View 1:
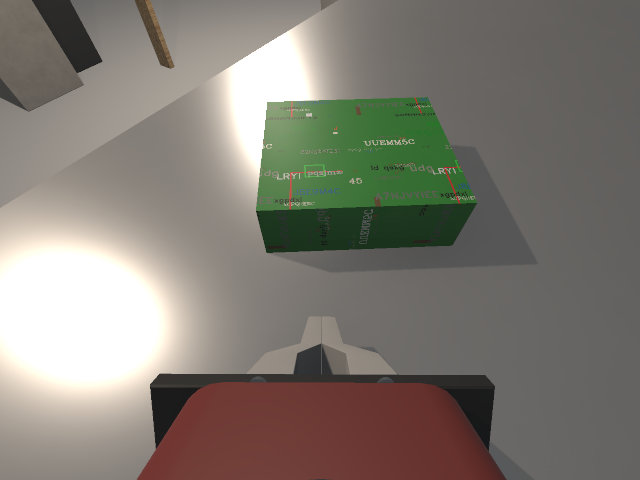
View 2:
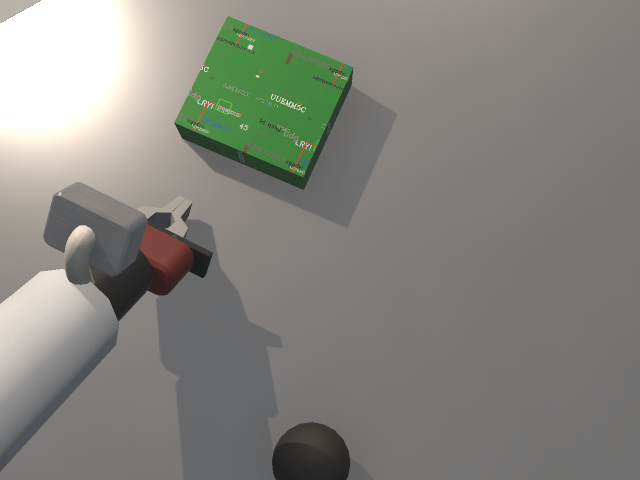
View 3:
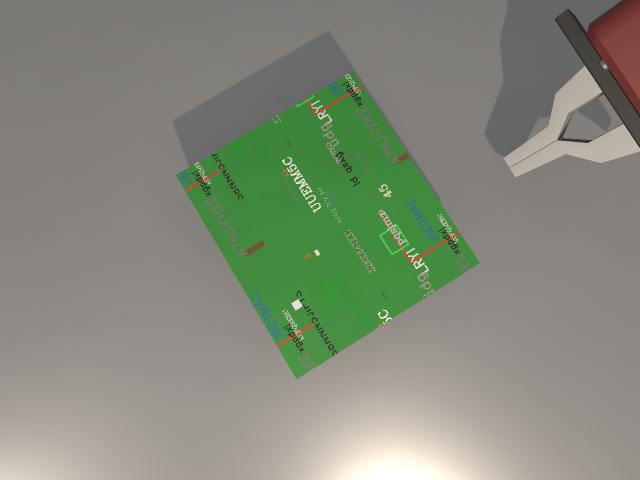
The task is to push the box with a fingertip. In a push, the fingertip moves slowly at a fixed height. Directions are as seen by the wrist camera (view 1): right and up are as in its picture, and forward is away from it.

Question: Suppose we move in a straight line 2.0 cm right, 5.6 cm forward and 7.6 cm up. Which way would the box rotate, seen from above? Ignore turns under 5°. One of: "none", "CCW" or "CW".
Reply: none

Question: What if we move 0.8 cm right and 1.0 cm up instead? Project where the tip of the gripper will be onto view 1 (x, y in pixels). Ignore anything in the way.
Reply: (339, 310)
